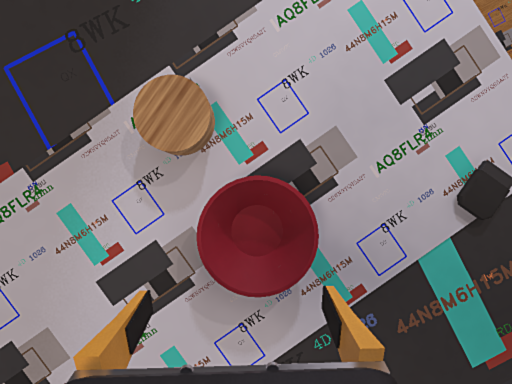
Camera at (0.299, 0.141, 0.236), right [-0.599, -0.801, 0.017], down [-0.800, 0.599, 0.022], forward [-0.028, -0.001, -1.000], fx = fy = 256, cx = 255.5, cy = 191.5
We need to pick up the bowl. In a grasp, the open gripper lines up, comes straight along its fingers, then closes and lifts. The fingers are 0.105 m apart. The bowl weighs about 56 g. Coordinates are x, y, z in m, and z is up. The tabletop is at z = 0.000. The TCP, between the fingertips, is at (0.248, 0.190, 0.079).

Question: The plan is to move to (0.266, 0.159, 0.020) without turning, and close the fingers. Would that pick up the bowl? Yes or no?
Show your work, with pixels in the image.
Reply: Open fingertips: (195, 231) and (319, 228)
Their height above the table: 0.020 m
Way in: clear.
The fingers overlap it by 0.014 m from their tips.
Width at the pads: 0.096 m
Once gripped, the pads press on it head-on.
Weight: about 56 g
Center of mass: (257, 232)
The pads can hold that.
Answer: Yes
